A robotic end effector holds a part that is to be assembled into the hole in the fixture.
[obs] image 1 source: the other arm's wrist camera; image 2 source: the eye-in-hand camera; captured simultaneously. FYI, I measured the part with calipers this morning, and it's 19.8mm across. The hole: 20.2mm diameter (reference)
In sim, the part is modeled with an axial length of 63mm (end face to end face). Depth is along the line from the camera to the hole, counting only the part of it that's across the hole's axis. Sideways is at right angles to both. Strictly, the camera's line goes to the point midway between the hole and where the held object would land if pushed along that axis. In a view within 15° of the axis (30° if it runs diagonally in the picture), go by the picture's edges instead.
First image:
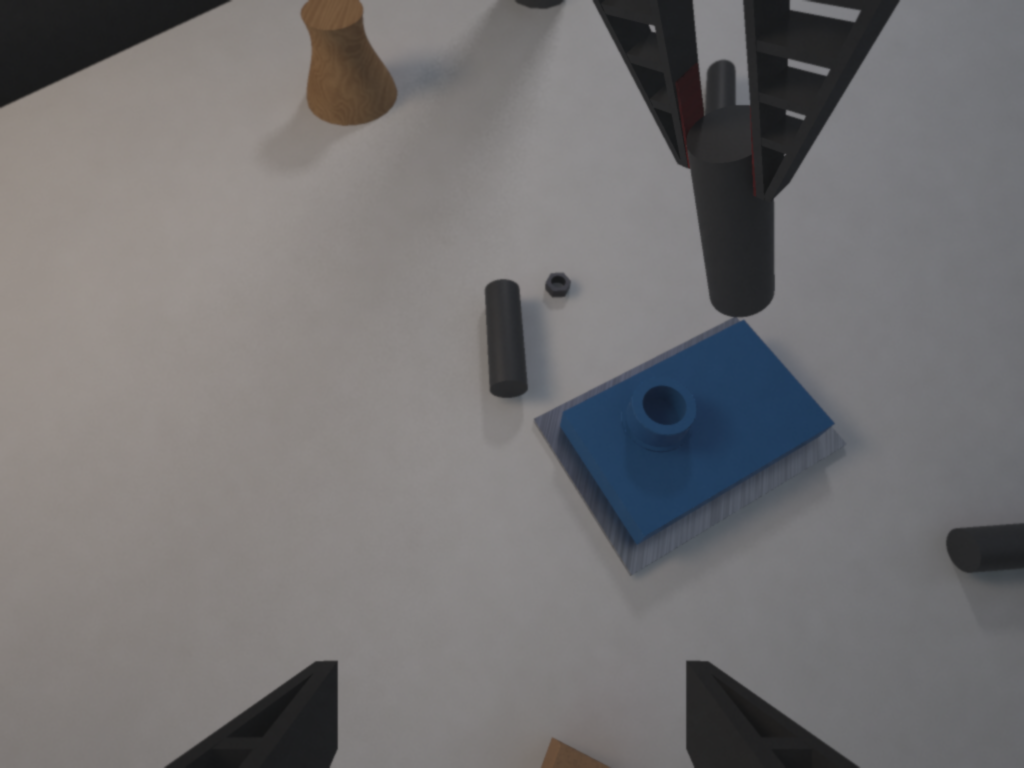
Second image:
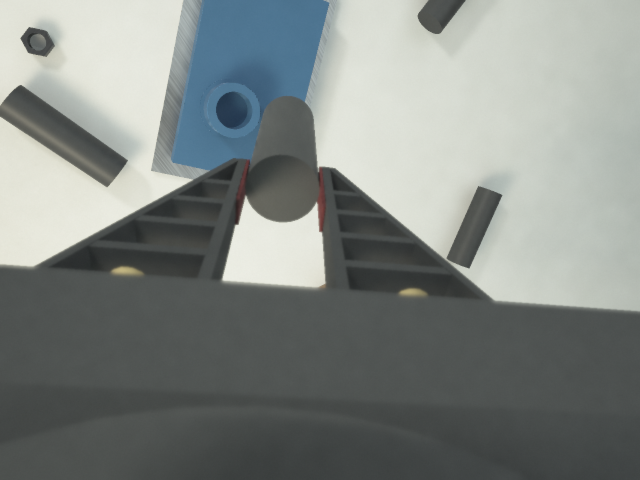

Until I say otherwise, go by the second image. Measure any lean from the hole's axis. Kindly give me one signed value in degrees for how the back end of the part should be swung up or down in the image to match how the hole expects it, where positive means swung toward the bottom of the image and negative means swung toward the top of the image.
-12.6°

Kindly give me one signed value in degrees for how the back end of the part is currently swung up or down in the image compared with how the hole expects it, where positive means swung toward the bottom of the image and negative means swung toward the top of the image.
+12.6°

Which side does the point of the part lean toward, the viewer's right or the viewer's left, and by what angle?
The viewer's right, 17.6°

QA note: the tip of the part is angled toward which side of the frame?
Right

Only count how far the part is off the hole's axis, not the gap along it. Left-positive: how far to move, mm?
4 mm

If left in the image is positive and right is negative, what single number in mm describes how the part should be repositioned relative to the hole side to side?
+4 mm

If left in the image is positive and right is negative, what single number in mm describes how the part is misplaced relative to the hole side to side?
-4 mm
